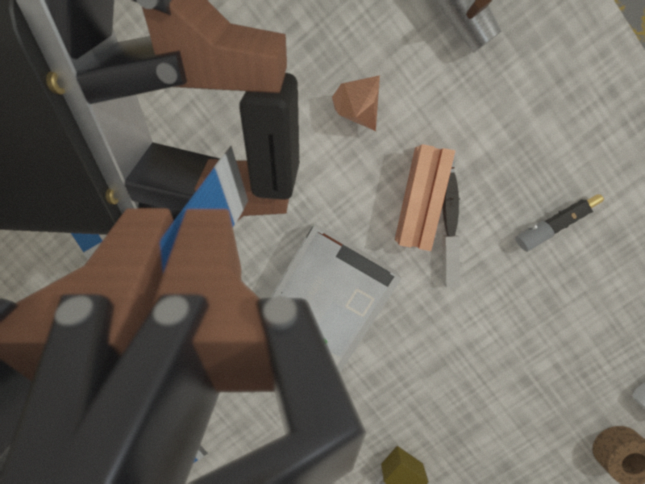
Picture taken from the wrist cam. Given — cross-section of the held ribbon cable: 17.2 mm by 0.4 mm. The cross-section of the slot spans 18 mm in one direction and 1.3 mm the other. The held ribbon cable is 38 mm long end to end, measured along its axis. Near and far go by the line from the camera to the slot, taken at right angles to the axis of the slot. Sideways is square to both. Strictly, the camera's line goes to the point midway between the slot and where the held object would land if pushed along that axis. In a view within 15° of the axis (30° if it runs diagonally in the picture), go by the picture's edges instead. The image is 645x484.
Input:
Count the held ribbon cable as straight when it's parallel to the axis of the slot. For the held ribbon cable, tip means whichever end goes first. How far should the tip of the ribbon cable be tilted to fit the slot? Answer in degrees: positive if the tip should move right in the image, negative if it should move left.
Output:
-6°
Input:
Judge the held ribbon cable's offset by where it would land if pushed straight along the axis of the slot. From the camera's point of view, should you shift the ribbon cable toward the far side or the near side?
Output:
The near side
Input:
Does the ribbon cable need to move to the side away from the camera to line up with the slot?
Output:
No
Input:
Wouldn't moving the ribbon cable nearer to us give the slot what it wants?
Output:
Yes
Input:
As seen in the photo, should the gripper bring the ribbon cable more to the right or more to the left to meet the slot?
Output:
It should bring it more to the right.
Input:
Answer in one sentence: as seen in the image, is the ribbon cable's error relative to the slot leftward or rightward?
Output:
Its error is leftward.
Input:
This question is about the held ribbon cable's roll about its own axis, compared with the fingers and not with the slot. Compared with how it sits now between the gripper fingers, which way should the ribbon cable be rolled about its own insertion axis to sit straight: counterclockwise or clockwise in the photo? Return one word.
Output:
clockwise
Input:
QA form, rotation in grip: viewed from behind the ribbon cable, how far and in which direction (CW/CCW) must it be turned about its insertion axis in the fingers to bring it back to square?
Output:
7° CW
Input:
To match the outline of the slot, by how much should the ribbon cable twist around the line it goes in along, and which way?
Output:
Clockwise, 7°.
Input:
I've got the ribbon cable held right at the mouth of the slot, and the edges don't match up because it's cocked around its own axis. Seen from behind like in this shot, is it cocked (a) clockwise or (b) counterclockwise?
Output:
b
